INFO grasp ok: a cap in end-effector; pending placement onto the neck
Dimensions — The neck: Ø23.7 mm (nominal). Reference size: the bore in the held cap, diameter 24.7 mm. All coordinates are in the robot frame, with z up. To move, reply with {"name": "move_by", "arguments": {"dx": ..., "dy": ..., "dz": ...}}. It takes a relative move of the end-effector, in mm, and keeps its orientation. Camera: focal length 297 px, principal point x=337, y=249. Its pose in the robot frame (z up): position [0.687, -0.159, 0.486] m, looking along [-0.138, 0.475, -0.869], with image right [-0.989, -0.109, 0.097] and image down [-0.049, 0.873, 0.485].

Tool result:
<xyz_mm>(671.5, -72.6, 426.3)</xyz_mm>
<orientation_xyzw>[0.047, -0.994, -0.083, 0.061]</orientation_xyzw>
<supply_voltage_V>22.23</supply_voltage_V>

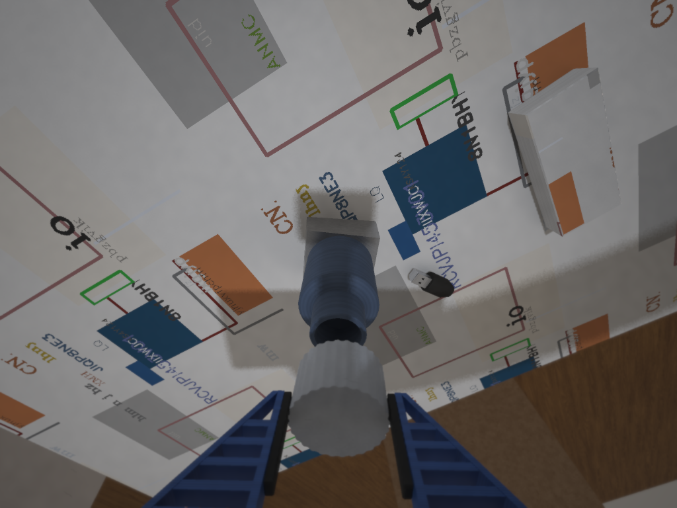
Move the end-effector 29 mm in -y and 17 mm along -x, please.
{"name": "move_by", "arguments": {"dx": -17.0, "dy": -29.0, "dz": 0.0}}

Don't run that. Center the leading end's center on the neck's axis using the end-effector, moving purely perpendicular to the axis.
{"name": "move_by", "arguments": {"dx": 1.3, "dy": -0.1, "dz": -0.1}}

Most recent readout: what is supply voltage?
22.23 V
